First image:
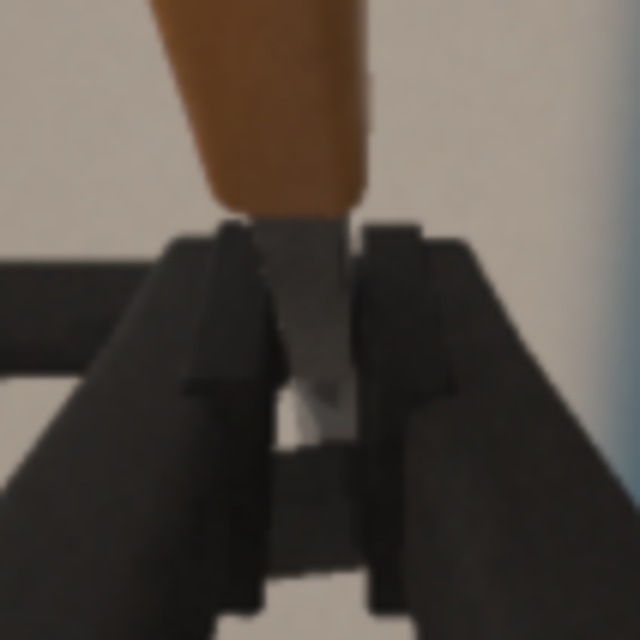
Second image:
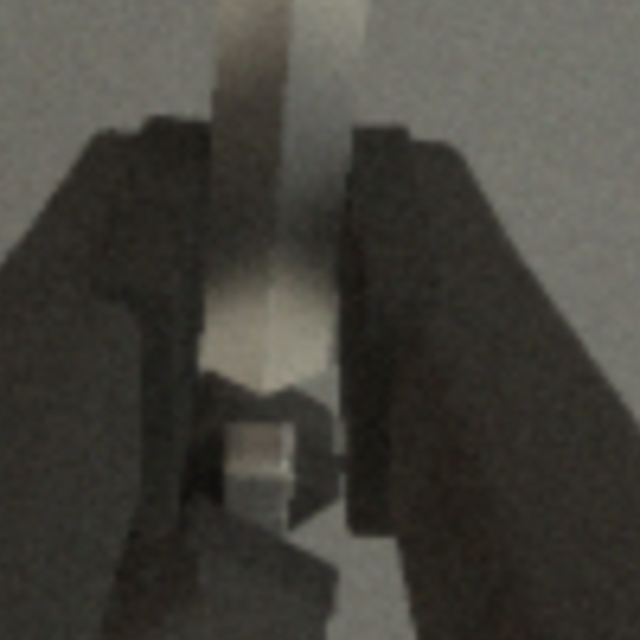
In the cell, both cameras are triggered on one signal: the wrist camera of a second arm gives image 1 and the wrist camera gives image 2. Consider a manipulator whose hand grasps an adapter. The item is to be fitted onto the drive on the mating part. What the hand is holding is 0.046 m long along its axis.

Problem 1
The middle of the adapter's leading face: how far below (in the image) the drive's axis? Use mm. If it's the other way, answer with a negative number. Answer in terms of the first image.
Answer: 0
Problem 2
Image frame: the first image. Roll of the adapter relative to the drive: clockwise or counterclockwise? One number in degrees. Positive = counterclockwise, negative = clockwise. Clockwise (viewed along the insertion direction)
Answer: 29.4
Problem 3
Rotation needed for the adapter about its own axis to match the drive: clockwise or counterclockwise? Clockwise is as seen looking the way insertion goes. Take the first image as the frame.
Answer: clockwise
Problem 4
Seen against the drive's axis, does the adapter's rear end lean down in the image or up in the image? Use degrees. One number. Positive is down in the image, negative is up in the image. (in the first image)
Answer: -0.1
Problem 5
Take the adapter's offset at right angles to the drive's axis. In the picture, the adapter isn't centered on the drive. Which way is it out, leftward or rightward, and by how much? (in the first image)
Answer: Rightward, 2 mm
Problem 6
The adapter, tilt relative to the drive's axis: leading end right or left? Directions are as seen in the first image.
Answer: right
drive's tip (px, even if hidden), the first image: (325, 352)
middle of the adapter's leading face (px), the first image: (350, 382)
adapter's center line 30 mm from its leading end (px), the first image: (350, 439)
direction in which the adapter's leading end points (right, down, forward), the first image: [0.01, -0.34, -0.94]
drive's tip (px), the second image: (260, 440)
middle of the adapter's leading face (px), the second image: (265, 342)
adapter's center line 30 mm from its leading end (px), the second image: (284, 93)
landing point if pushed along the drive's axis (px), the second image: (259, 423)
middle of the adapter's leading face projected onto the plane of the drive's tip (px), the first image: (346, 354)
